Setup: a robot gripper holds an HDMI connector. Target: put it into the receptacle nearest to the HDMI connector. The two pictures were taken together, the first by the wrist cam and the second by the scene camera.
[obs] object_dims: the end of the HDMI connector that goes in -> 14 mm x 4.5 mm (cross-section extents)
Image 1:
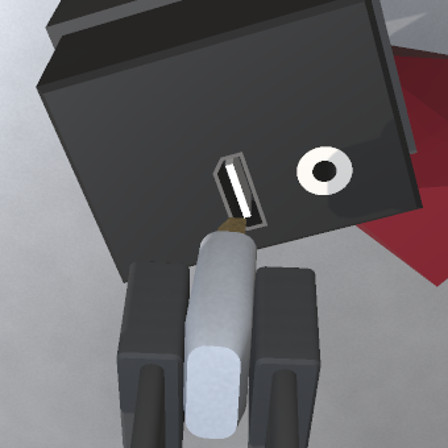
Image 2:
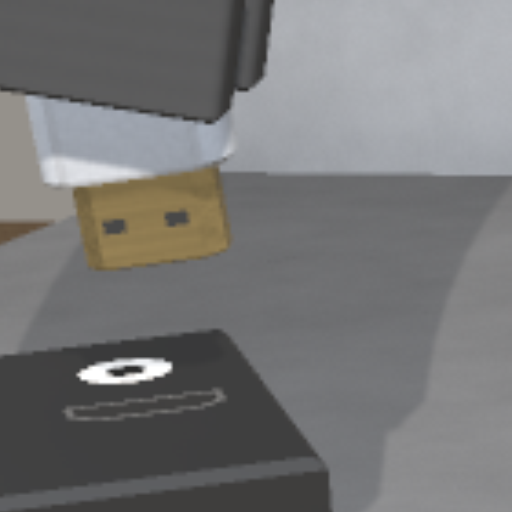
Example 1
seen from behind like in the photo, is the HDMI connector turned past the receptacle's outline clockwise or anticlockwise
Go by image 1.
clockwise
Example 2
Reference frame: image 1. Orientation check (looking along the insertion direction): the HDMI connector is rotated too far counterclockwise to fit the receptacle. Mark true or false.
False
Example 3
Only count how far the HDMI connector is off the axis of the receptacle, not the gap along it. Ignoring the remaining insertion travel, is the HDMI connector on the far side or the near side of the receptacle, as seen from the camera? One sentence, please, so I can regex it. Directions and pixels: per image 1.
It is on the far side.
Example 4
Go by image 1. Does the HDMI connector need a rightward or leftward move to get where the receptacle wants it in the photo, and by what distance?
Rightward, 1.1 mm
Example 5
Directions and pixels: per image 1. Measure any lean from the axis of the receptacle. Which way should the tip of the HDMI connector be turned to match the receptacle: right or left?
Left
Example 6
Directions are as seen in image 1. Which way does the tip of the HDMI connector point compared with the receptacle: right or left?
Right
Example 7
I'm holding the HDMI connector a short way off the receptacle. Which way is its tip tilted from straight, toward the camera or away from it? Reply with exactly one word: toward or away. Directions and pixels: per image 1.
away
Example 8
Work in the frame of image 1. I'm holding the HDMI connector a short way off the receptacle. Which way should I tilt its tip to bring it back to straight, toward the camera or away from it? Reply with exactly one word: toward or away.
toward
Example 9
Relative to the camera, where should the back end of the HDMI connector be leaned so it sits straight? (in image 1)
Away from the camera
